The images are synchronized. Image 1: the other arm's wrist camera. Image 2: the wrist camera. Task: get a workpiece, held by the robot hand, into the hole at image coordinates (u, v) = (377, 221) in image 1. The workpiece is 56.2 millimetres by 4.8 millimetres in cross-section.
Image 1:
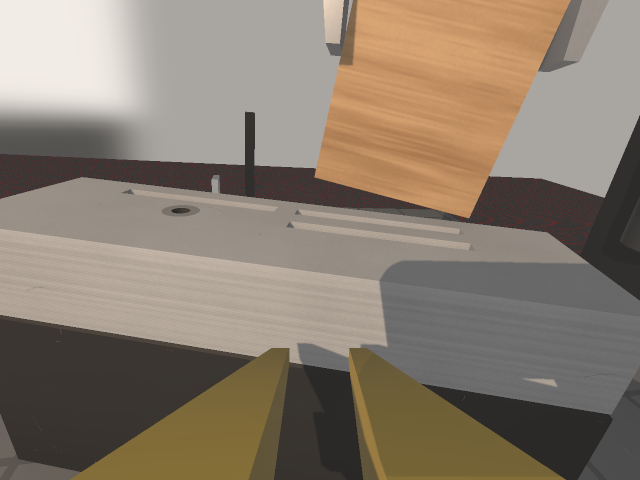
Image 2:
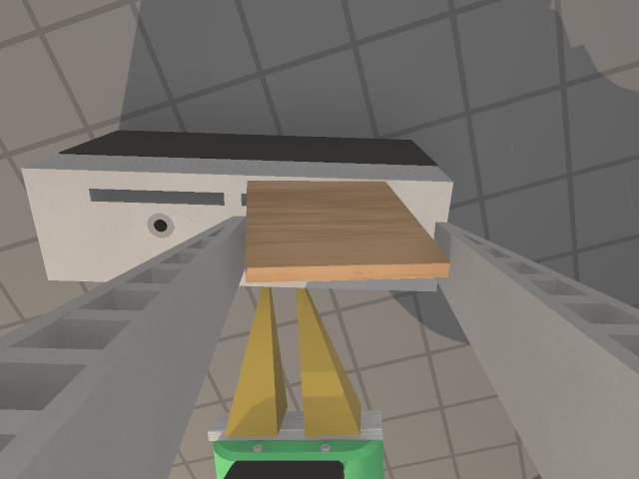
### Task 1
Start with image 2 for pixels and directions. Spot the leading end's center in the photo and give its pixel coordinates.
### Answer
[317, 186]

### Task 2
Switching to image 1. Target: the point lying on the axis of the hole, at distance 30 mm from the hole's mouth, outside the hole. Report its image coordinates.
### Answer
[391, 130]

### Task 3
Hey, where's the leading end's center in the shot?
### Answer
[390, 195]

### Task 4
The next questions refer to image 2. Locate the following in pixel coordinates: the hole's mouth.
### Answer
[308, 201]

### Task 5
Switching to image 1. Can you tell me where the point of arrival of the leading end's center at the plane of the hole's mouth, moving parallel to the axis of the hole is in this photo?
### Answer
[387, 214]

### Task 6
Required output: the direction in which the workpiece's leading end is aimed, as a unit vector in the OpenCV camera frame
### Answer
[-0.21, 0.86, 0.46]

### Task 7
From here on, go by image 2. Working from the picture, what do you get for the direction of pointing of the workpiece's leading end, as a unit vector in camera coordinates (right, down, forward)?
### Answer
[-0.14, -0.45, 0.88]

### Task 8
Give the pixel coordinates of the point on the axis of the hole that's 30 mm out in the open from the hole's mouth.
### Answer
[305, 227]

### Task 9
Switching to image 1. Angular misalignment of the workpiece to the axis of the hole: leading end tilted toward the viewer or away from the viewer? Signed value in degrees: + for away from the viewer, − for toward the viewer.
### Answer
+3.0

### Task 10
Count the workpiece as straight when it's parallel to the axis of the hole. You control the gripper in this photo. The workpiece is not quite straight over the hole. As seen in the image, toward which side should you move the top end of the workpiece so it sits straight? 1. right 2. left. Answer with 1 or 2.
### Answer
2

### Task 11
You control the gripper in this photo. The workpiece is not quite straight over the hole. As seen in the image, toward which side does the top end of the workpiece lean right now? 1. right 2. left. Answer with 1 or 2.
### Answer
1

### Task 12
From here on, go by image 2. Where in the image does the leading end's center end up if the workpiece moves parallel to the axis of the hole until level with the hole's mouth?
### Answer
[317, 181]

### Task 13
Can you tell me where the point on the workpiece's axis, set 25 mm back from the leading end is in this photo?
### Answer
[327, 210]

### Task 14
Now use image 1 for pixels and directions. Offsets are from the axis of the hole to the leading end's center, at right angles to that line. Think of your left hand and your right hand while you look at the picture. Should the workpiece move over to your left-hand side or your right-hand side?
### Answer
It should move over to the left-hand side.

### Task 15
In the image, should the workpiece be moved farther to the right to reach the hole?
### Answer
No

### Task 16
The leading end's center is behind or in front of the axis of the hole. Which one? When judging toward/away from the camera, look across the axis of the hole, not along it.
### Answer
behind

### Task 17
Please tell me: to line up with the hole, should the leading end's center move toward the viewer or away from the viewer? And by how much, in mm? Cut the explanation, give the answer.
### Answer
9 mm toward

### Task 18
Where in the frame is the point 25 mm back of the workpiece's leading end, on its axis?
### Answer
[414, 125]

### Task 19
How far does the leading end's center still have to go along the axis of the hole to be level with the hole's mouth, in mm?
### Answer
7 mm

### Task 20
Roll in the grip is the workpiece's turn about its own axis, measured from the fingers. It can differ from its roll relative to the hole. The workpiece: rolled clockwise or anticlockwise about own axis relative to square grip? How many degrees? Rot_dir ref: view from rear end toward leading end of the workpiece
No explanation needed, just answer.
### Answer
1.4 degrees clockwise

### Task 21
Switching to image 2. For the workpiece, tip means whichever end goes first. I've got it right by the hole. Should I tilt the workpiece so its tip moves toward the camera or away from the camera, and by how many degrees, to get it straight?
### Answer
Tip away from the camera, 3.4°

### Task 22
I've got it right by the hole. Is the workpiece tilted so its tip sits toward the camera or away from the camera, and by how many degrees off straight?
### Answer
Tip toward the camera, 3.4°
